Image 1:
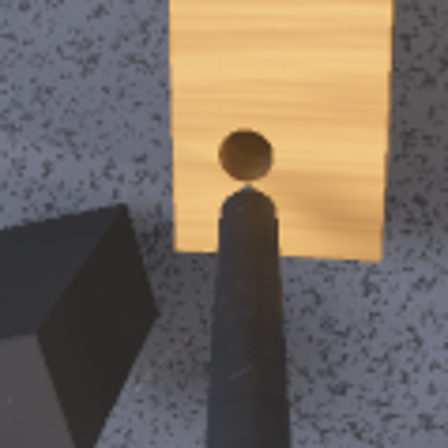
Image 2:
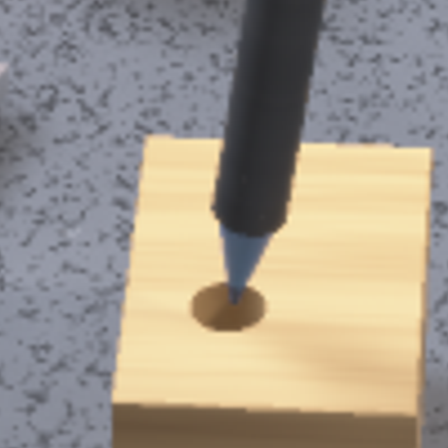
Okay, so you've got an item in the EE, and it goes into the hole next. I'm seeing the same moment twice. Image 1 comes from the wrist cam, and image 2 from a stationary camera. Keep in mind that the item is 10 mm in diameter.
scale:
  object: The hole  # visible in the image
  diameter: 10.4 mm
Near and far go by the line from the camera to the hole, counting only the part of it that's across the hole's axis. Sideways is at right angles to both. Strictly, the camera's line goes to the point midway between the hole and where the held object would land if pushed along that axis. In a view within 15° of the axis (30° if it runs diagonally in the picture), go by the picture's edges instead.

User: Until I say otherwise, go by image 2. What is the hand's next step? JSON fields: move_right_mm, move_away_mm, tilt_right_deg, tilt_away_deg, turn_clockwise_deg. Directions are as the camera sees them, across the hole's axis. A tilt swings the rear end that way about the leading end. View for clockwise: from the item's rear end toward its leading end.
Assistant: {"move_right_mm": -0.7, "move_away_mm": 4.6, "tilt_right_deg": -8, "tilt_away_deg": 1, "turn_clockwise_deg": 0}
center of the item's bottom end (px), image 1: (248, 186)
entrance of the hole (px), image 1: (246, 156)
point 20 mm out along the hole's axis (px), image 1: (229, 189)
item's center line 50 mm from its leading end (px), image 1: (248, 298)
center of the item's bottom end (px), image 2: (233, 303)
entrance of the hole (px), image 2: (228, 307)
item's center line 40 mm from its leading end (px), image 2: (274, 64)
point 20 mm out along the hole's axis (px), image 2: (227, 188)
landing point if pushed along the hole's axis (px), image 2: (233, 329)
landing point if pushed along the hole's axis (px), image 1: (251, 179)
